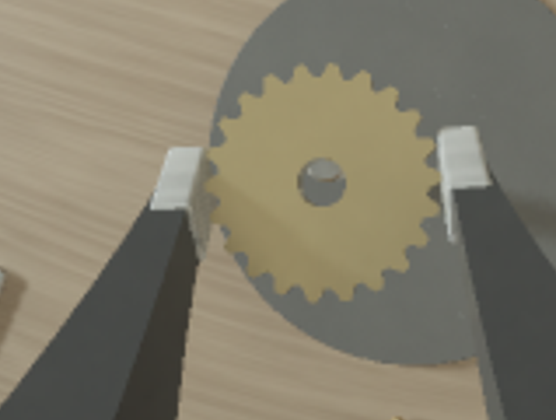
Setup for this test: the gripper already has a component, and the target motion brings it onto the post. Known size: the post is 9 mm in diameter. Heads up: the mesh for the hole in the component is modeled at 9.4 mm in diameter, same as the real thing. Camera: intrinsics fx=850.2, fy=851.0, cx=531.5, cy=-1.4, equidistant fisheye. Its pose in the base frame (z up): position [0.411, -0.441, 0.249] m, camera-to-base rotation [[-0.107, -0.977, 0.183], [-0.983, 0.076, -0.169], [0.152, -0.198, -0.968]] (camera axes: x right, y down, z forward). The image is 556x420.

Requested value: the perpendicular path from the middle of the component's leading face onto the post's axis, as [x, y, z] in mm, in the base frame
[4.7, 0.8, 0.0]

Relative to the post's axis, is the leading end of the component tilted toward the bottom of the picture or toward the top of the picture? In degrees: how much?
3° down

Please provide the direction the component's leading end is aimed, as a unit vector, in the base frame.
[-0.05, 0.00, -1.00]

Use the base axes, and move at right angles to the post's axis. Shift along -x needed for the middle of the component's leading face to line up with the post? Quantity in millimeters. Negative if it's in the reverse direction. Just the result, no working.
-4.7

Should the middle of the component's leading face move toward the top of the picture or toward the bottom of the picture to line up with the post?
up

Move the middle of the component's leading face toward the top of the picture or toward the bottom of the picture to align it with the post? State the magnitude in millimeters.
4.6 mm up

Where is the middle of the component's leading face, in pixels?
(325, 183)

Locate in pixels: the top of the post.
(325, 161)

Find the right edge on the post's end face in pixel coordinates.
(342, 161)

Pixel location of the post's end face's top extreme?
(325, 143)

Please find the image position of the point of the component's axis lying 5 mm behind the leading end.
(323, 183)

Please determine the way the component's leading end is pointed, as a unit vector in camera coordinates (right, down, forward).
[-0.14, 0.24, 0.96]

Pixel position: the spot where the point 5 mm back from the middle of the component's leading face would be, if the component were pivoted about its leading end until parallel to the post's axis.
(323, 184)
